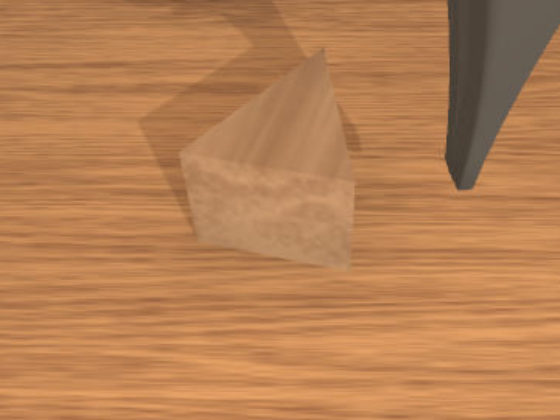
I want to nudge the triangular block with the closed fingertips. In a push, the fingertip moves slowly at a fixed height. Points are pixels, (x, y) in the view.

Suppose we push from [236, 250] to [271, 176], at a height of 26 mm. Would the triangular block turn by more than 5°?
No.
